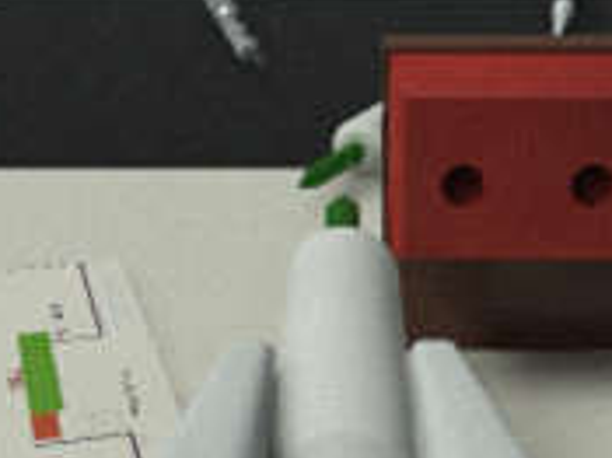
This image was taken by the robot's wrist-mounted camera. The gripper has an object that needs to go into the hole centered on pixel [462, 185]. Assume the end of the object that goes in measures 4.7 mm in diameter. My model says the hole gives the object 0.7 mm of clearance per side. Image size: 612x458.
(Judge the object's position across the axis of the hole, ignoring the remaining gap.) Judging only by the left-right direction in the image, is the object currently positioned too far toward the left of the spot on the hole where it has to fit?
Yes
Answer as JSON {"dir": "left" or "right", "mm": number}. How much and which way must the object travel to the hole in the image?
{"dir": "right", "mm": 16.7}
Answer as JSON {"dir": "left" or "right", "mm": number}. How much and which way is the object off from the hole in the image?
{"dir": "left", "mm": 16.7}
